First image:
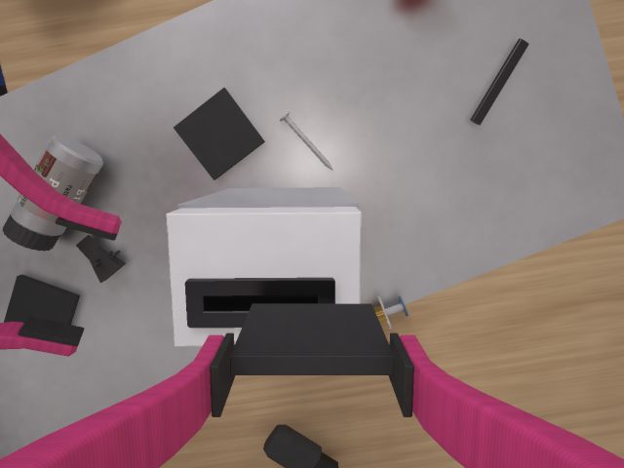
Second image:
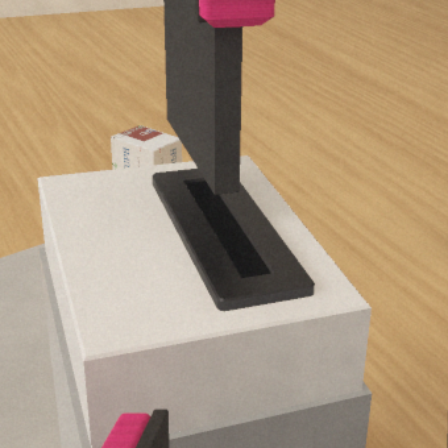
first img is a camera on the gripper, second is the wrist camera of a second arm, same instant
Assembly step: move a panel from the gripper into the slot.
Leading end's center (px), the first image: (312, 310)
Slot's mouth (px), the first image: (260, 304)
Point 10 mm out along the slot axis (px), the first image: (257, 312)
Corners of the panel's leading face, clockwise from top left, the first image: (252, 303), (371, 303), (371, 317), (252, 317)
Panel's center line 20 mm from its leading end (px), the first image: (312, 329)
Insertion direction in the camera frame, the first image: [0.00, -0.16, 0.99]
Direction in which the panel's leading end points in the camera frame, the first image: [0.00, -0.16, 0.99]
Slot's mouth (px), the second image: (224, 222)
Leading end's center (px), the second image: (200, 153)
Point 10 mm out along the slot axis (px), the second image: (224, 183)
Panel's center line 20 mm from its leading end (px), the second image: (199, 75)
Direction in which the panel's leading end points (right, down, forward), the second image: [-0.06, 0.88, 0.47]
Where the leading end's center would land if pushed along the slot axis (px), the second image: (200, 183)
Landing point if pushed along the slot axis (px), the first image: (311, 303)
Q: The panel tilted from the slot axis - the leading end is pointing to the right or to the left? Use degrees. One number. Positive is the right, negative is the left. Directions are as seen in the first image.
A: 0
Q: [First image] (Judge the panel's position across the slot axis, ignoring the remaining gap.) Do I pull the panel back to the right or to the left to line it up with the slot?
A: left
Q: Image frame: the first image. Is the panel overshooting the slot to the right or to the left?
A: right
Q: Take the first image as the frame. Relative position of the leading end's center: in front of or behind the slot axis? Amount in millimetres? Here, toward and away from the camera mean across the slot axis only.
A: In front, 3.9 mm
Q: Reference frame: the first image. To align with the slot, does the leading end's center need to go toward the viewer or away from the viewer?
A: Away
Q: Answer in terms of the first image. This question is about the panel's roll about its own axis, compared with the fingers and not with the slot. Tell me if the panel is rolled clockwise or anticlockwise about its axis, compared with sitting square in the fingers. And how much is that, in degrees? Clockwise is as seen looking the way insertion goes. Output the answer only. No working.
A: 0°
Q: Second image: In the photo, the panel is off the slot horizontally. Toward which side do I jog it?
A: The right side
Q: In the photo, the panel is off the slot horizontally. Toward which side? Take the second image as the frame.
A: The left side
